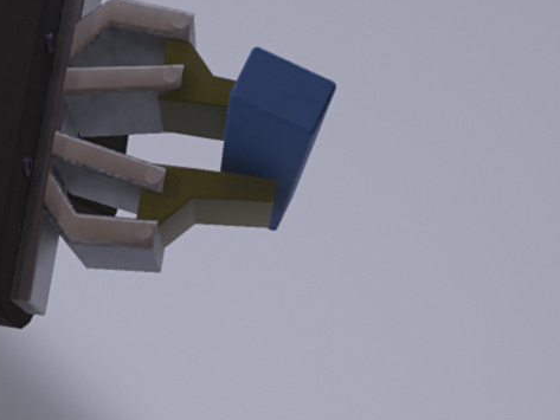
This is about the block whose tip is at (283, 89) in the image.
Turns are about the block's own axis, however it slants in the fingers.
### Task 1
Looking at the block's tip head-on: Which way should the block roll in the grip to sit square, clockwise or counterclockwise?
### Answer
Counterclockwise
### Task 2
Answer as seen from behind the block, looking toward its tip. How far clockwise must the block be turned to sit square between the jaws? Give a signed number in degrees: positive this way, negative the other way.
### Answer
16
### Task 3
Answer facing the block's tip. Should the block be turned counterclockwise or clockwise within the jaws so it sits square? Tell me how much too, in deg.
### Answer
16 deg counterclockwise
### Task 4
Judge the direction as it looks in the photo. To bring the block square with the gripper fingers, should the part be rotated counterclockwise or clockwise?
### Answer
Counterclockwise
